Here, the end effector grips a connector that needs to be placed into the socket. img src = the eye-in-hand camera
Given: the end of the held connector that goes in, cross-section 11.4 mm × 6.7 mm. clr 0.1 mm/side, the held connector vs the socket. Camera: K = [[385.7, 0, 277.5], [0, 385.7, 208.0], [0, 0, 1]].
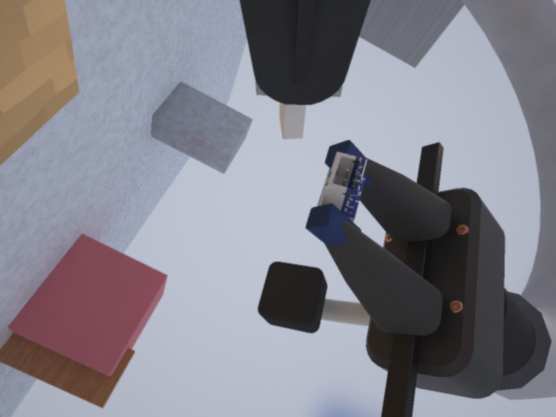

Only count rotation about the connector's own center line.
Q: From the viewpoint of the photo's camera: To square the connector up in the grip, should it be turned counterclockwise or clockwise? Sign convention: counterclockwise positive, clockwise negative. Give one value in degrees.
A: -7.4

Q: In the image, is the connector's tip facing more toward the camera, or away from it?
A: Away
